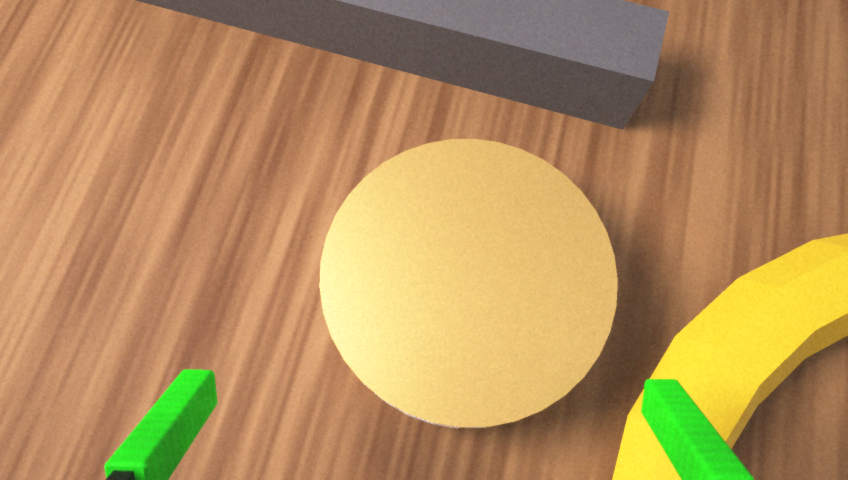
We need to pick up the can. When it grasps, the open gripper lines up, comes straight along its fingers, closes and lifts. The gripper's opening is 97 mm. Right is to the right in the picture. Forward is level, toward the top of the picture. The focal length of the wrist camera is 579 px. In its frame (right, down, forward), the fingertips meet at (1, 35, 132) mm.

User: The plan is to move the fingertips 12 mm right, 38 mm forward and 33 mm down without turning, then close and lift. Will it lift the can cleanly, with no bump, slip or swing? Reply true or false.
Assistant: true
